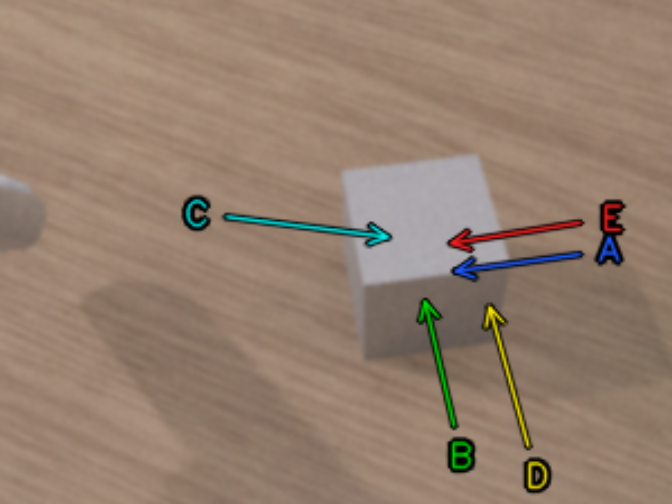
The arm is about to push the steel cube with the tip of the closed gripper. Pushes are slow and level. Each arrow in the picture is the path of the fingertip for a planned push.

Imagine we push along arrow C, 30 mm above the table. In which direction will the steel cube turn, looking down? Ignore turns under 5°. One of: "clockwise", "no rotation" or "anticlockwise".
no rotation

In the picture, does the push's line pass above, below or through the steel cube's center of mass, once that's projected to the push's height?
Through it

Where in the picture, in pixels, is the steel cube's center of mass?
(420, 258)

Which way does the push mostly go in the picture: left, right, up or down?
right
